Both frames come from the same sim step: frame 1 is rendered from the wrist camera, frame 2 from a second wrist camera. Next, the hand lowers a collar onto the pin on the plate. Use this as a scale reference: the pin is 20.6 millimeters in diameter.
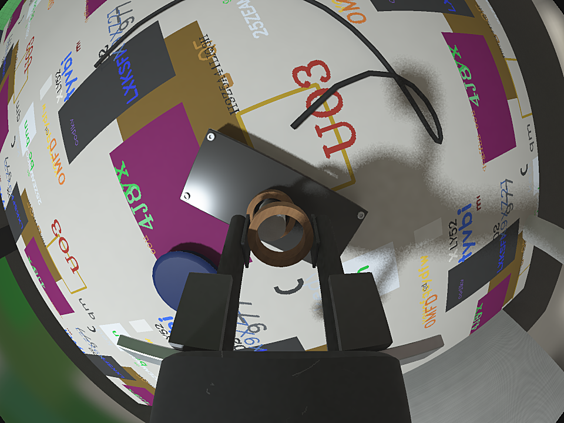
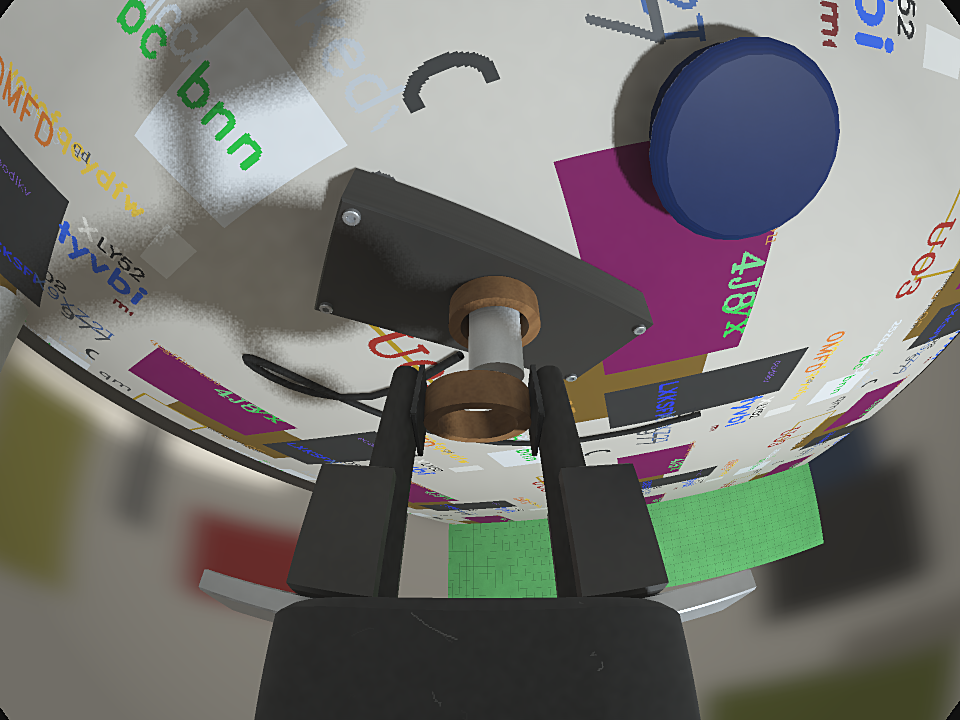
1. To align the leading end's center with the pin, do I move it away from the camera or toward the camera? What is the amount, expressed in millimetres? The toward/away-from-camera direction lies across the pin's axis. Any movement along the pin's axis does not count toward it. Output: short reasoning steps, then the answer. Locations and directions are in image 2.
Image 2: leading end at [477, 395], pin at [496, 376]
Image 1: leading end at [280, 231], pin at [269, 226]
Let g be the gap along the axis, d the offset away from image 2's camera, and s the offset to the right in image 2
s ≈ -6.9 mm
In image 2 it looks 6.4 mm out along the axis: 0.87 g + 0.49 d + 0.01 s = 6.4
In image 1 it looks 1.8 mm out along the axis: 0.33 g - 0.93 d + 0.18 s = 1.8
Solving: g = 7.7 mm, d = -0.5 mm
Answer: 0.5 mm away

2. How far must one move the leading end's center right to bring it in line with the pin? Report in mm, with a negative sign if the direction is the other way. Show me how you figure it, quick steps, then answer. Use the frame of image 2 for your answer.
Leading end at [477, 395], pin at [496, 376]
Gap along the axis ≈ 7.7 mm
Pushed straight on, it lands at [477, 376]
Its miss has a component of 19.0 px left
Scale that way ≈ 2.74 px/mm
Offset = 19.0 / 2.74 = 6.9 mm
Answer: 6.9

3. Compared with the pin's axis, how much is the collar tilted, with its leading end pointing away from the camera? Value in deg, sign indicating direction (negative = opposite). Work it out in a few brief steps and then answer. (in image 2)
If it were straight, the collar would be seen about 64° from end-on
It's seen about 64° from end-on
Its tail end leans 64 - 64 = 0°
Answer: 0
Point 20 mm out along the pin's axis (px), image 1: [267, 238]
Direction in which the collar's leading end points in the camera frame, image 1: [0.00, -0.27, 0.96]
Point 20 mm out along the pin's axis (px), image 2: [497, 427]
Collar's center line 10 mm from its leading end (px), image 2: [477, 421]
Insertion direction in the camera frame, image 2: [0.00, -0.85, 0.52]
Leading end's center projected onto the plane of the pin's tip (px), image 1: [280, 226]

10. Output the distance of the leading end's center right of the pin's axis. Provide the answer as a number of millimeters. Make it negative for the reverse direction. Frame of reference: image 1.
6.9

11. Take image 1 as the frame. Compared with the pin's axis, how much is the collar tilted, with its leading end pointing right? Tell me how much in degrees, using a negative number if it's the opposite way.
0
